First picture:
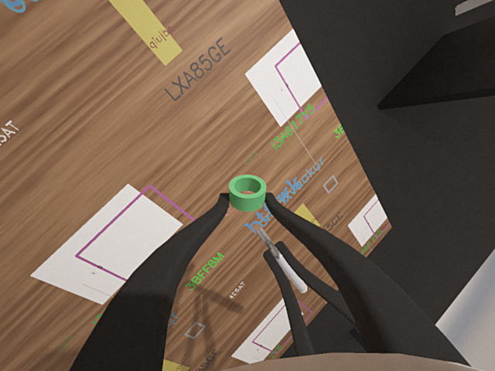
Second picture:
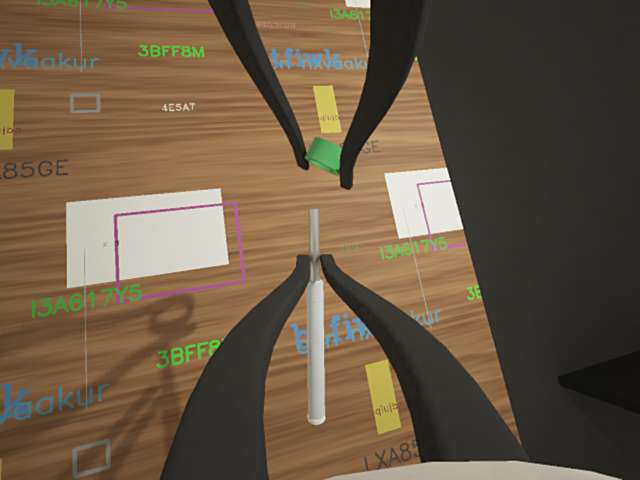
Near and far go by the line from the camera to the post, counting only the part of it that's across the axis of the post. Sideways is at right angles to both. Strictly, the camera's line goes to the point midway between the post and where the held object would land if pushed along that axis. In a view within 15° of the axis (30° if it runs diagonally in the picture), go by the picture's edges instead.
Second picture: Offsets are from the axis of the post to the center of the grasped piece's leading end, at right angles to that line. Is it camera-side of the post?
No.

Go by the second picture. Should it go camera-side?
Yes.

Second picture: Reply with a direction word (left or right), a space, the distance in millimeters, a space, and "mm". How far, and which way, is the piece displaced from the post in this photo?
right 6 mm

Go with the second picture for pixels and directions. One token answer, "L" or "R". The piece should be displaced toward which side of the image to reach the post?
L

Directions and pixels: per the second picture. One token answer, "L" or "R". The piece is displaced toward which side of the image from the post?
R

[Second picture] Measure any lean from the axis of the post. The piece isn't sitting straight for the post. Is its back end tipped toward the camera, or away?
Toward

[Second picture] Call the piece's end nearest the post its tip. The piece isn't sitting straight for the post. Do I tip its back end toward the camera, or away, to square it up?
Away

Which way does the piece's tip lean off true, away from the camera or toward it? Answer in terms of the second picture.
Away

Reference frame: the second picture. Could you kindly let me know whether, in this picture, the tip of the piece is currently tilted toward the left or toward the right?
The tip is tilted toward the left.

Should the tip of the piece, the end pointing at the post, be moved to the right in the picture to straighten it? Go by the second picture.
Yes
